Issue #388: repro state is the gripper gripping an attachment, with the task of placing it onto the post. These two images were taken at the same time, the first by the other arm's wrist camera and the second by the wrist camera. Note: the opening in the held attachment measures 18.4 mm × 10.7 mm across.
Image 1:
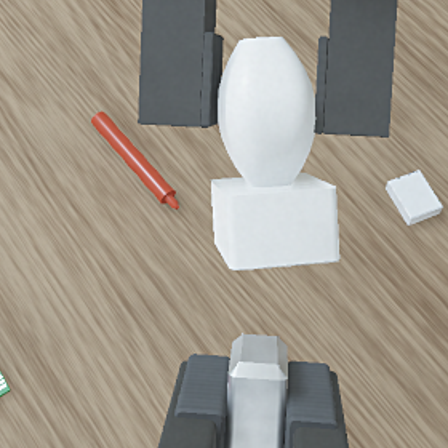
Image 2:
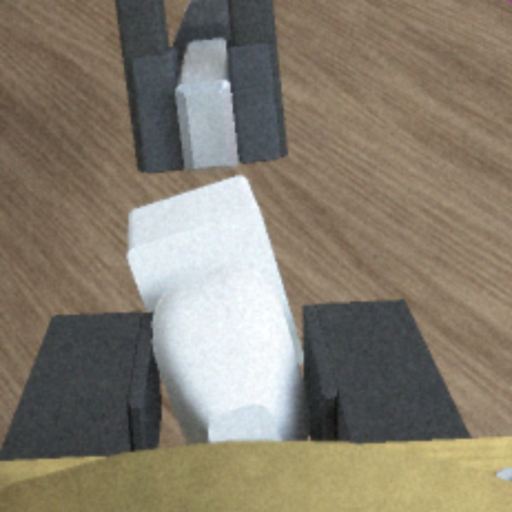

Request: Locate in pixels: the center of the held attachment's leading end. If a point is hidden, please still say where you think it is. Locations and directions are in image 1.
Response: [272, 251]

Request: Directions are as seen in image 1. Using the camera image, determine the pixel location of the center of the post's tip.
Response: [259, 348]

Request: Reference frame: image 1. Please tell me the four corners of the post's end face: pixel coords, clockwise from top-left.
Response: [242, 333], [278, 335], [278, 365], [238, 362]

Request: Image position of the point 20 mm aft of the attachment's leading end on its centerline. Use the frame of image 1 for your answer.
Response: [267, 154]

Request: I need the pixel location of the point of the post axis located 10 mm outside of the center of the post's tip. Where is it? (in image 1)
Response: [262, 295]

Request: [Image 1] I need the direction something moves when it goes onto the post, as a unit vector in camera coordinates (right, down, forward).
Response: [-0.04, 0.99, 0.12]

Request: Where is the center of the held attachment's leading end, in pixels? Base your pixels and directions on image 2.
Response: [209, 264]

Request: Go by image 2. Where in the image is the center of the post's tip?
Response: [207, 130]

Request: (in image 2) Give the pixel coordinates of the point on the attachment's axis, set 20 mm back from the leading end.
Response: [223, 331]

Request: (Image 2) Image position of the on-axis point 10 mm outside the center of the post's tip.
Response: [206, 147]

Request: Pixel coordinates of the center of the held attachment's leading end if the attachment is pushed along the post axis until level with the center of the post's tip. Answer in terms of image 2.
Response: [210, 233]

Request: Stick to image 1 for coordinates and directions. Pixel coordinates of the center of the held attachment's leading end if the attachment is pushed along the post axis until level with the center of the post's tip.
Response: [269, 313]

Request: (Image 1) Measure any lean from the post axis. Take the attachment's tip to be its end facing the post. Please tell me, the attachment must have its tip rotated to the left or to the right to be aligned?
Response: To the left.

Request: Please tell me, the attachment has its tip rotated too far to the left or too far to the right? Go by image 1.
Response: Too far to the right.

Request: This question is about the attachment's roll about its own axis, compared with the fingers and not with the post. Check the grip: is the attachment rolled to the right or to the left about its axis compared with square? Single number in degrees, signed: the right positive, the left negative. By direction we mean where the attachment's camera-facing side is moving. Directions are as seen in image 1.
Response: +14

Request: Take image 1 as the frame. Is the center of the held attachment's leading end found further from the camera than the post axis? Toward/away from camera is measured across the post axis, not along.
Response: yes

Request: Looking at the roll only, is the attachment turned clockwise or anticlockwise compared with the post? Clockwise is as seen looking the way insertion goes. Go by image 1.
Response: anticlockwise

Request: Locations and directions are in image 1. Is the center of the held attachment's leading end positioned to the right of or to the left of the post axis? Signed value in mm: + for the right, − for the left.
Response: +2
